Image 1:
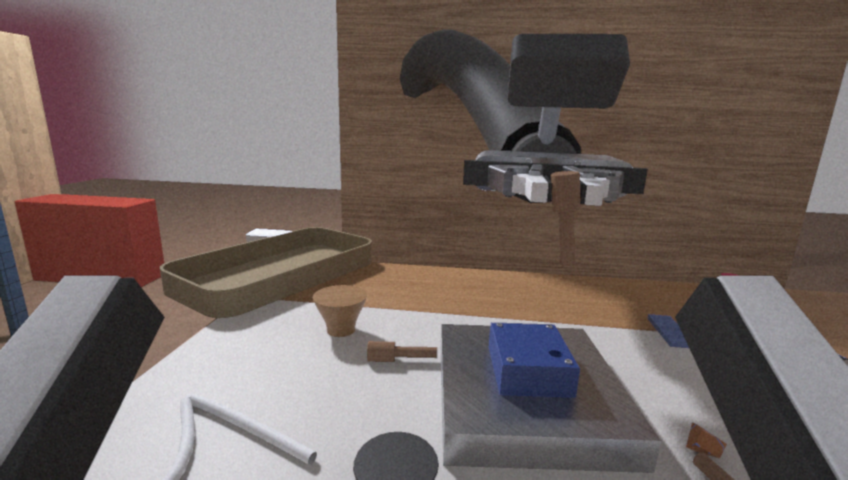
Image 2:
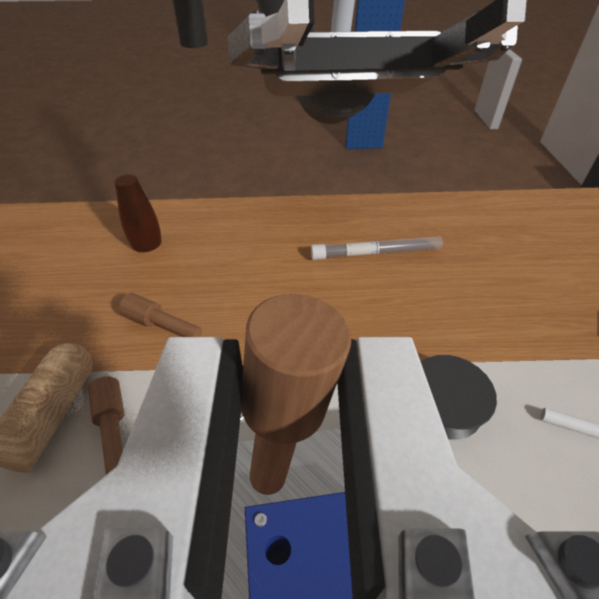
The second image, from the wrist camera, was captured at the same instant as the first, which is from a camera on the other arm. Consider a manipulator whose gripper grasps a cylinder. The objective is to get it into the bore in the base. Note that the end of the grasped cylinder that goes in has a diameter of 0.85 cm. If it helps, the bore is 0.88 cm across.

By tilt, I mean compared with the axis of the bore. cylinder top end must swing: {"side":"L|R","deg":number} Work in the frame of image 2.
{"side":"L","deg":7.9}
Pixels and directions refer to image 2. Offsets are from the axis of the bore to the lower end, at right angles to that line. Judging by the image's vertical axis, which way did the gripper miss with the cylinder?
Up
